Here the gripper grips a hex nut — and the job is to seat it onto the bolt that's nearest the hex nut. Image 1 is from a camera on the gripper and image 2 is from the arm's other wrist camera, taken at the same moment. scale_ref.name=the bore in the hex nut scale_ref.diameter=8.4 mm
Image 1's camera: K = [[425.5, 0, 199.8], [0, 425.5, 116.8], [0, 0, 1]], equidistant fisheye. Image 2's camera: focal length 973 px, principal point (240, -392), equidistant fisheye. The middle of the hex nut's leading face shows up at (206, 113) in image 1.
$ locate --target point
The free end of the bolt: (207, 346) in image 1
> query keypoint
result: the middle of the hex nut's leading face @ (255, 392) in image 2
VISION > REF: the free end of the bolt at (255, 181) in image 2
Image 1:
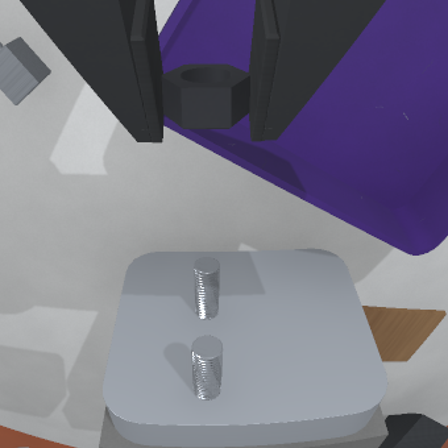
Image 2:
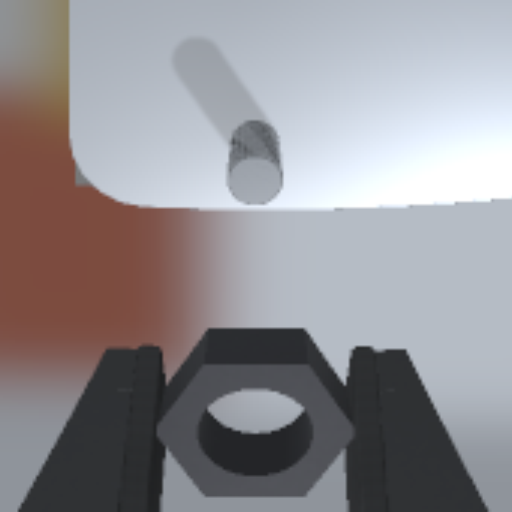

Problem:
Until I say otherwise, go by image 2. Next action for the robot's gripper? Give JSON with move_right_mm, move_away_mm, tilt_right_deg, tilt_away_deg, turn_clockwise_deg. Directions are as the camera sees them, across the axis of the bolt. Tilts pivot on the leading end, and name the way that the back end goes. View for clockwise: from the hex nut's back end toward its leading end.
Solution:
{"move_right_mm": 0.0, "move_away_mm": 0.1, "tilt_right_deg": 0, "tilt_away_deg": 0, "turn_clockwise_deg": 0}
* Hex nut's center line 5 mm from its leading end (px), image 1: (206, 85)
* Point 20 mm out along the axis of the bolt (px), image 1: (207, 293)
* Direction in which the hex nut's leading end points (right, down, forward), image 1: [0.02, 0.92, 0.39]
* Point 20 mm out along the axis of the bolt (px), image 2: (255, 228)
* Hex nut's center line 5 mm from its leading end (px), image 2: (255, 422)
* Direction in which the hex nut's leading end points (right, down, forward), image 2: [0.02, 0.28, 0.96]
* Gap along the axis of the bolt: 62.1 mm
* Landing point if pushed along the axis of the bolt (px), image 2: (255, 180)
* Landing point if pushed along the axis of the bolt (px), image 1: (207, 346)
